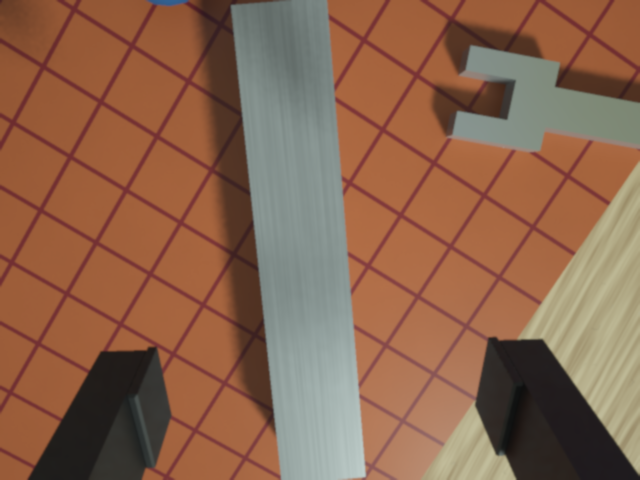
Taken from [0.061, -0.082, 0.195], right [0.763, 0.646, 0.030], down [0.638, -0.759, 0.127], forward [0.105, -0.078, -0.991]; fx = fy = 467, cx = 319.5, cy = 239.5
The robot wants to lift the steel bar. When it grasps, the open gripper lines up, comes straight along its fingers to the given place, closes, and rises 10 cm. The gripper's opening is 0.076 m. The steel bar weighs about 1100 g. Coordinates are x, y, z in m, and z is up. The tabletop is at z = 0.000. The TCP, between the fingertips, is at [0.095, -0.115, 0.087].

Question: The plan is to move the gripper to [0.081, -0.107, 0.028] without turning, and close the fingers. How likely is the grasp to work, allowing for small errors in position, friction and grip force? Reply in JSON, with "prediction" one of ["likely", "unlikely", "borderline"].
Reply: {"prediction": "borderline"}

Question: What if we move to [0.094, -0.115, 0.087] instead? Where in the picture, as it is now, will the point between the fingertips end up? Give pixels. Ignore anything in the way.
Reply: [323, 370]

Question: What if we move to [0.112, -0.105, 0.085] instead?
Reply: [403, 381]
